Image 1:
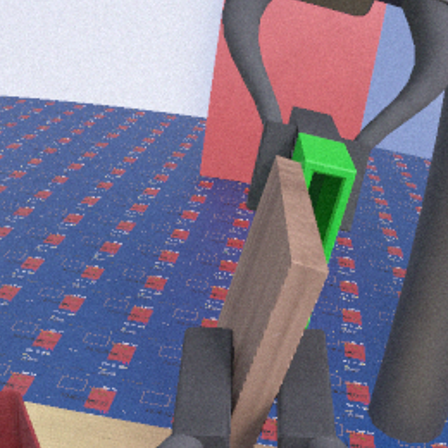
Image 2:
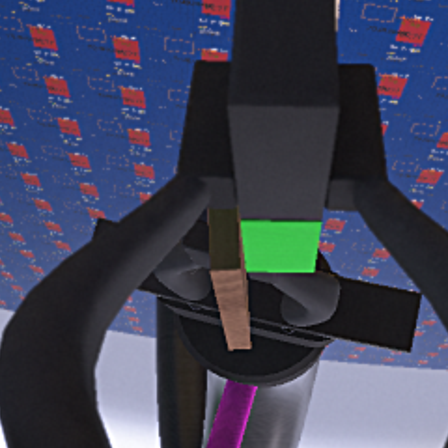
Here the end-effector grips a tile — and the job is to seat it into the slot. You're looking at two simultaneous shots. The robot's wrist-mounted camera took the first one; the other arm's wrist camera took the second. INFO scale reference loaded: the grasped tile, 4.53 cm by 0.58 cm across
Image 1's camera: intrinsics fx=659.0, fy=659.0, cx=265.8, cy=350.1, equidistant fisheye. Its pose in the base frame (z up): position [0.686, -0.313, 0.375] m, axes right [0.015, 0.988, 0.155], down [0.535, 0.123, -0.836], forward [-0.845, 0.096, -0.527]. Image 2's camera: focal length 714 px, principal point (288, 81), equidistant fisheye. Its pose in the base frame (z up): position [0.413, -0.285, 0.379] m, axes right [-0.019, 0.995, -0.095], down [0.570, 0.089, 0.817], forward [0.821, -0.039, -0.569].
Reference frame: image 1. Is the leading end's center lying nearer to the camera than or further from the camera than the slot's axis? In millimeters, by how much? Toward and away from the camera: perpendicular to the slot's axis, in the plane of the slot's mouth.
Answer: Nearer, 6.6 mm
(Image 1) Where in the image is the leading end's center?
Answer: (256, 245)
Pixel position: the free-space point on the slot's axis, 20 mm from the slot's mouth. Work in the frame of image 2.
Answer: (281, 191)
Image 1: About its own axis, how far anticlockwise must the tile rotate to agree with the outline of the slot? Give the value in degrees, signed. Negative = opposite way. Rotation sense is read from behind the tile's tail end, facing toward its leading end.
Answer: +5
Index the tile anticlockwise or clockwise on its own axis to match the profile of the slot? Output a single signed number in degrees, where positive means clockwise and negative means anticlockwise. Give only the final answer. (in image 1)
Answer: -5
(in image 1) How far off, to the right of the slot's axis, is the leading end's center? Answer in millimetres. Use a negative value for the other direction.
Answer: -10.8
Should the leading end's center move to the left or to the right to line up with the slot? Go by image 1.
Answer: Right
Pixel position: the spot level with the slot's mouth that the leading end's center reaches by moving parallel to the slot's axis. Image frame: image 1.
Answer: (256, 242)
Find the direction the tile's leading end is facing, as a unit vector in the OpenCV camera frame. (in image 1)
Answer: [-0.02, -0.52, 0.85]
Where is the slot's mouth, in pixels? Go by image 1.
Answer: (302, 263)
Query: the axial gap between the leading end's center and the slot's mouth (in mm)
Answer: 1.8 mm
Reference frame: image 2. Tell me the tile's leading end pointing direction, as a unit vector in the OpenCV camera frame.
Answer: [0.02, -0.58, -0.81]
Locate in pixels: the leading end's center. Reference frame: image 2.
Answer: (221, 165)
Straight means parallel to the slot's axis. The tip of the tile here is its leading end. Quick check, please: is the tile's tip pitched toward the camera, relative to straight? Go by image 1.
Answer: No
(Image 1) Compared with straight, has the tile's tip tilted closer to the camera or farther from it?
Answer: Farther from the camera.
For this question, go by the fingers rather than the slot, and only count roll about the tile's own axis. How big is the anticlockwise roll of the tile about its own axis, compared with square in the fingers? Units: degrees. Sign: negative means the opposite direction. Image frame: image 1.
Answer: -18
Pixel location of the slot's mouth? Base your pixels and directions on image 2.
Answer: (282, 149)
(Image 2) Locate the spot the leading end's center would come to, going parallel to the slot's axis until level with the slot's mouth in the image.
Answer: (220, 161)
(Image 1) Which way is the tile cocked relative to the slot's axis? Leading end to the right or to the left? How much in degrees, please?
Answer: Left, 1°
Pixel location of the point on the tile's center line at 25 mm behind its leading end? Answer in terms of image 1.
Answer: (257, 290)
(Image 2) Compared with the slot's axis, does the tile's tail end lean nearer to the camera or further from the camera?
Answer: Nearer
